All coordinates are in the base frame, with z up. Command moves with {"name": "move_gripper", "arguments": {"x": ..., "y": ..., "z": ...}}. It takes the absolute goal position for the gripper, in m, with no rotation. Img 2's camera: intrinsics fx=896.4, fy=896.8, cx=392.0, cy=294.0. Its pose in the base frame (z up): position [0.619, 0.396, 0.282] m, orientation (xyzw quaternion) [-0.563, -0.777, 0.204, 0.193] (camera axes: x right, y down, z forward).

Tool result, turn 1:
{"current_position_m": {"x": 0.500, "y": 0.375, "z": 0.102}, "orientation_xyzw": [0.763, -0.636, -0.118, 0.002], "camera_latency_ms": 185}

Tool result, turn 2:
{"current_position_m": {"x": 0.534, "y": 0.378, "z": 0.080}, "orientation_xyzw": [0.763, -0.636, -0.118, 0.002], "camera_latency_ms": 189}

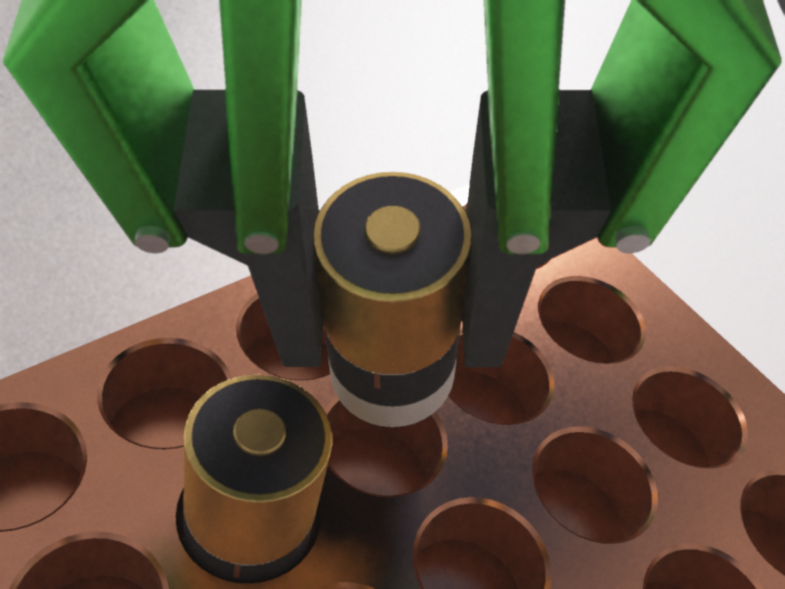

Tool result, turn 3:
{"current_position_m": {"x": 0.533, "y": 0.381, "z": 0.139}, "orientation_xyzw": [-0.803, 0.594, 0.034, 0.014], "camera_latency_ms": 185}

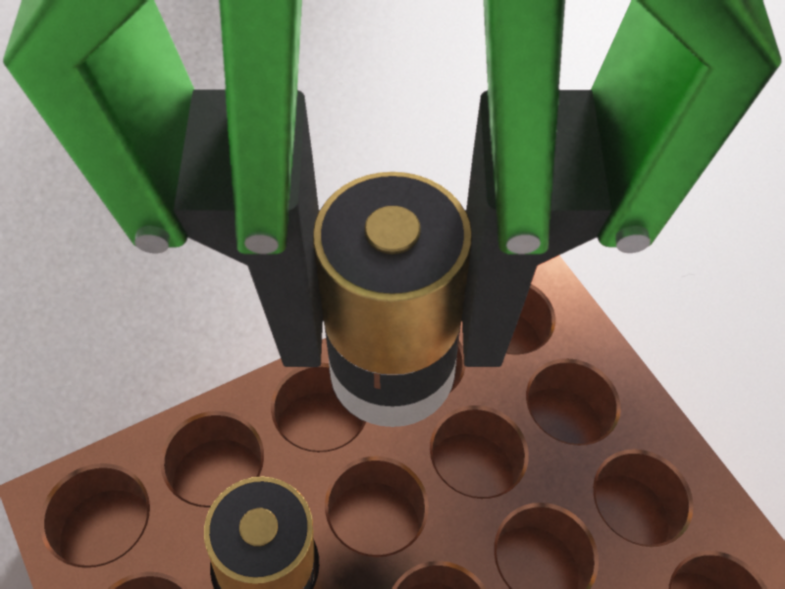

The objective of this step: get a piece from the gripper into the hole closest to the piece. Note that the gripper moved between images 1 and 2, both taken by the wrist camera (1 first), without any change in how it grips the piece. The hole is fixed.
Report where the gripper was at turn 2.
{"x": 0.534, "y": 0.378, "z": 0.080}
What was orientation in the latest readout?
[-0.803, 0.594, 0.034, 0.014]
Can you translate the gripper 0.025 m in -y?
{"name": "move_gripper", "arguments": {"x": 0.533, "y": 0.356, "z": 0.139}}
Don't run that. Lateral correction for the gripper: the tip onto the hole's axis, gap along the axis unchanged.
{"name": "move_gripper", "arguments": {"x": 0.535, "y": 0.383, "z": 0.139}}
